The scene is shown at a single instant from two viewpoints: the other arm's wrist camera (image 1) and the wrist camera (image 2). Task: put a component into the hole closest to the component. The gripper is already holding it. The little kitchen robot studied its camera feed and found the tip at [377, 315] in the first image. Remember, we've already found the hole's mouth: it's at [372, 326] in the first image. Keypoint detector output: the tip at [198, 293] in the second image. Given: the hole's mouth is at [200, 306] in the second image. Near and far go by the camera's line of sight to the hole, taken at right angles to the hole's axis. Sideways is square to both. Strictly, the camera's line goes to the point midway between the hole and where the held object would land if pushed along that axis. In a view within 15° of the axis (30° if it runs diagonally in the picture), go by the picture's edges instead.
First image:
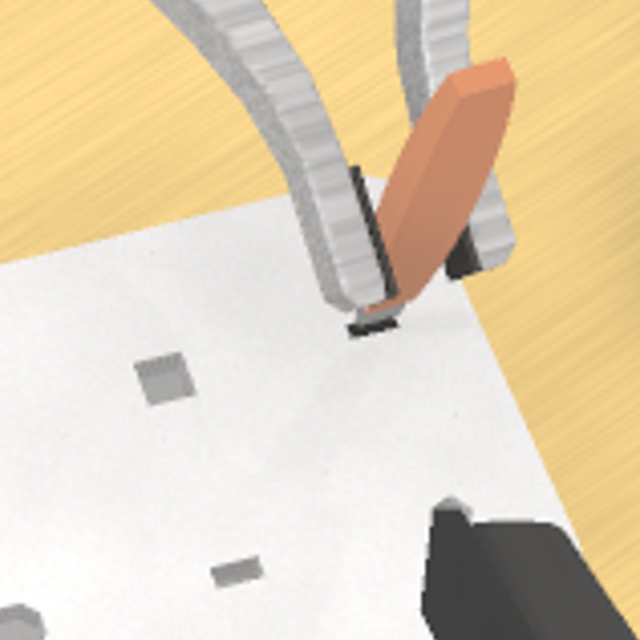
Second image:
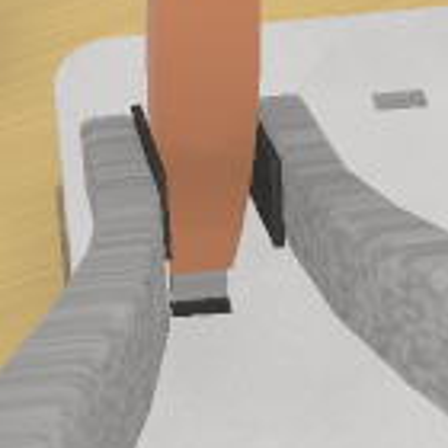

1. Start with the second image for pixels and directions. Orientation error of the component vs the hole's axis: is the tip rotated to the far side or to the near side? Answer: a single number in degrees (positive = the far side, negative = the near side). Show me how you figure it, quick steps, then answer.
Tip at [198, 293]
30 mm back along its center line: [201, 88]
If it were straight, that would be at [202, 100]
The difference has a component of 12.5 px to the far side
At about 7.89 px/mm, that's 12.5 / 7.89 = 1.6 mm
Its rear end leans asin(1.6 / 30) = 3° that way, so its tip points to the near side
Answer: -3

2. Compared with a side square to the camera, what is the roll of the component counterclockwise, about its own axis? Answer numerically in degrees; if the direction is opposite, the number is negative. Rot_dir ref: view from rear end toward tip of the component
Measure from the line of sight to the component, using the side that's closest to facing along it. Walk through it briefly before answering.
Across its tip, its midline runs from [171, 296] to [225, 290]
Square to the camera, that would run from [170, 292] to [225, 295]
So it's rolled about 12° counterclockwise
Answer: 12

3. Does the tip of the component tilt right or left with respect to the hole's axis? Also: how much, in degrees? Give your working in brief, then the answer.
Tip at [198, 293]
30 mm back along its center line: [201, 88]
If it were straight, that would be at [202, 100]
The difference has a component of 0.8 px left
At about 11.07 px/mm, that's 0.8 / 11.07 = 0.1 mm
Its rear end leans asin(0.1 / 30) = 0° that way
Answer: 0°

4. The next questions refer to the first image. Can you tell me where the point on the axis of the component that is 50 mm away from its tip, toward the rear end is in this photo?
[468, 110]

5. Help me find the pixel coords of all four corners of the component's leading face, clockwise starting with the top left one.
[354, 317], [396, 304], [401, 314], [358, 327]

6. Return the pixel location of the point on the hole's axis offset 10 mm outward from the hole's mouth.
[386, 287]

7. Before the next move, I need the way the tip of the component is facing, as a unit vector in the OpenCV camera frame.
[0.02, 0.41, 0.91]

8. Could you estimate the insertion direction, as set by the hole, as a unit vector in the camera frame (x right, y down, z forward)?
[0.03, 0.45, 0.89]

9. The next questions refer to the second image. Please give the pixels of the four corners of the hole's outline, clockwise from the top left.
[171, 302], [227, 297], [230, 311], [173, 315]

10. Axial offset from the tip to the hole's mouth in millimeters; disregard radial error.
2.5 mm

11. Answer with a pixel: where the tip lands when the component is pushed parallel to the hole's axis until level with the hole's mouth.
[197, 307]

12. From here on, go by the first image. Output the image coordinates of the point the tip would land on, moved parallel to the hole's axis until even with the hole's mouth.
[374, 325]

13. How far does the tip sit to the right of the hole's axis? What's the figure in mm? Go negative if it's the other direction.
0.2

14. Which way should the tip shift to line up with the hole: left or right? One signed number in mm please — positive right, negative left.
-0.2

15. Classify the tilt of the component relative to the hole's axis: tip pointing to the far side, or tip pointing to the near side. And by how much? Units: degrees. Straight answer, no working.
far side, 3°
